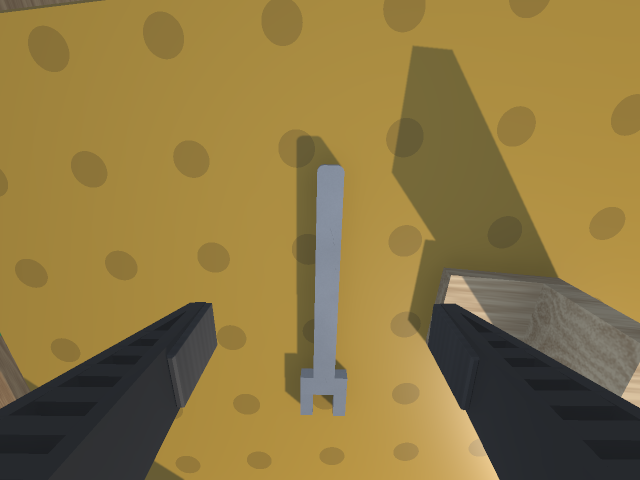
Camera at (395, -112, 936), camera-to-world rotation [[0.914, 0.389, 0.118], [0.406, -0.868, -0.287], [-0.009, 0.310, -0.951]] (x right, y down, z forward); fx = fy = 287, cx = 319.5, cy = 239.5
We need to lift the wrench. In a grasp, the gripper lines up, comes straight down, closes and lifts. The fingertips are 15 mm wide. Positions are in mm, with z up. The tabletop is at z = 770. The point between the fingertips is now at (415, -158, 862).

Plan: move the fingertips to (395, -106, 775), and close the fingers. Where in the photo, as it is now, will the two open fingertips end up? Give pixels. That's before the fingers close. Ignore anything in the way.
(267, 135) and (389, 135)

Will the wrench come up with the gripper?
No

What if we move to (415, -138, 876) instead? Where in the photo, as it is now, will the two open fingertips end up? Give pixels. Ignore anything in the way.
(220, 291) and (497, 292)
